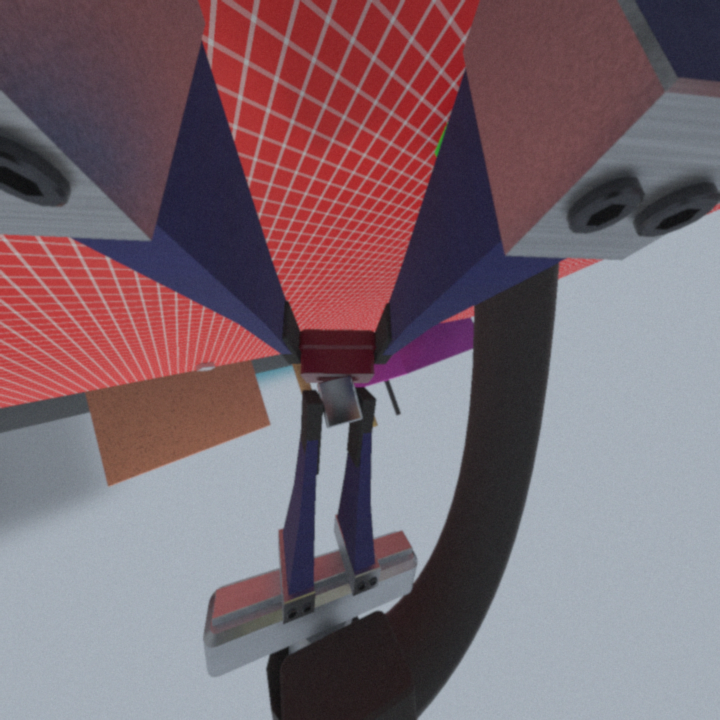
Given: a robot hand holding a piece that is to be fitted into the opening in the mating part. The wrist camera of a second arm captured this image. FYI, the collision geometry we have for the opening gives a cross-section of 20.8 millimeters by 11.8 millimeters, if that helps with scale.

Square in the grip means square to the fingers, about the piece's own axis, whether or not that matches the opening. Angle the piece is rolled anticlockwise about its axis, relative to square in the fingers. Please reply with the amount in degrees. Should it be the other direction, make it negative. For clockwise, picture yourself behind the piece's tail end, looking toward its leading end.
15.3
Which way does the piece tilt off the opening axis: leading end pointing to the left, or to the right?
Left
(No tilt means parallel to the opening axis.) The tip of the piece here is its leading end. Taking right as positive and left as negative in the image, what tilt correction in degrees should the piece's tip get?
14.4°
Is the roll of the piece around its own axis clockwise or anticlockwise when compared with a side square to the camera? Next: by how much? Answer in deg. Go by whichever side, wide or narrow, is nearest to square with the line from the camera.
Clockwise, 2.9°
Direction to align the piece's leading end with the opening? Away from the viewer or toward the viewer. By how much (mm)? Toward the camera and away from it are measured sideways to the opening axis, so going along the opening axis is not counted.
Hard to tell from this view: somewhere between 2.0 mm away and 15.0 mm away. A closer look or another angle would help.
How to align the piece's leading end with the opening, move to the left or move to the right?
Right
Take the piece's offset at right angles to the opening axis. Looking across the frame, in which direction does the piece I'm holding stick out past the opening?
To the left.
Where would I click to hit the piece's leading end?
(334, 380)
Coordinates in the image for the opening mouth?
(337, 378)
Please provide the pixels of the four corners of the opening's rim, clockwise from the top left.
(318, 376), (356, 376), (355, 380), (320, 380)
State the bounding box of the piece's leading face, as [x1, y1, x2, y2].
[317, 374, 350, 385]
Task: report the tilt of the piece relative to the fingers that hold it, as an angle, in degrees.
35.9°
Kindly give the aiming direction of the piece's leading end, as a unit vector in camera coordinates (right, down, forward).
[-0.26, -0.94, 0.23]
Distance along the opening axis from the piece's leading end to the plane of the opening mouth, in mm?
2.3 mm
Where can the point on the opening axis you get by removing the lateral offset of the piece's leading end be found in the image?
(337, 383)
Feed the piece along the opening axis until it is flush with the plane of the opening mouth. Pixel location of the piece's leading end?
(334, 376)
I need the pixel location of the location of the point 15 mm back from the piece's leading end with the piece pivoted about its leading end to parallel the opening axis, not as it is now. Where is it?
(333, 409)
